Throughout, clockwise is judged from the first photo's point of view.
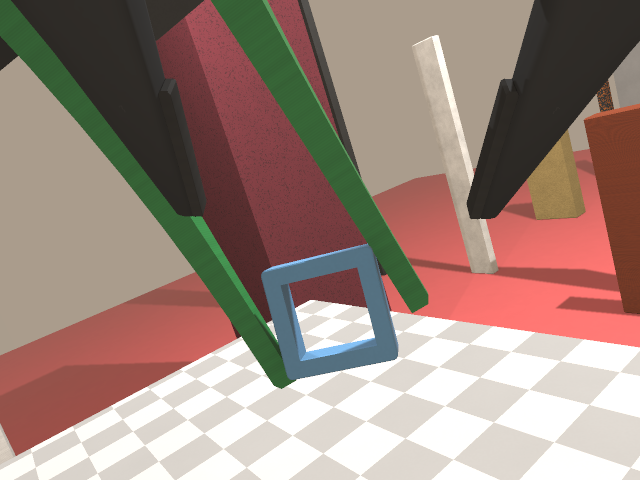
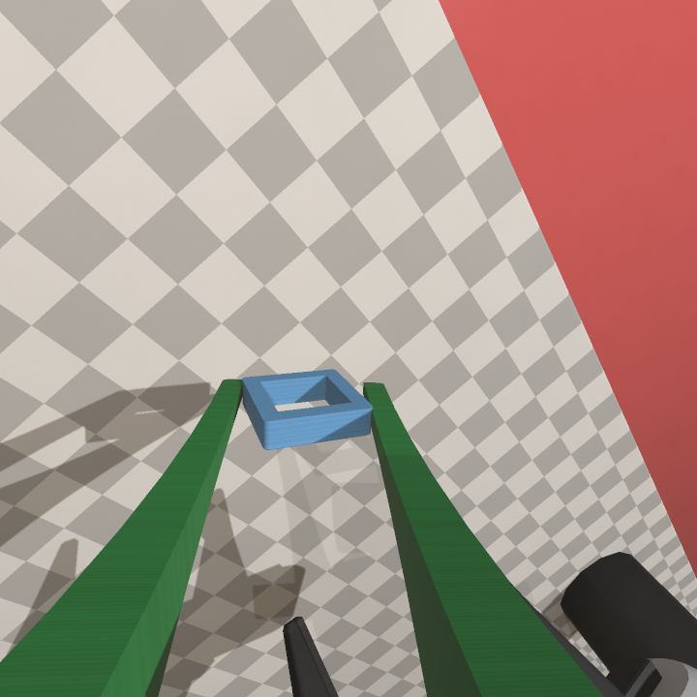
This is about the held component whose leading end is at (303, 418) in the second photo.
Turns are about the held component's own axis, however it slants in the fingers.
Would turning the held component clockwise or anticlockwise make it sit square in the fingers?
Anticlockwise

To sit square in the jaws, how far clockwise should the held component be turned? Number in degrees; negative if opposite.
-18
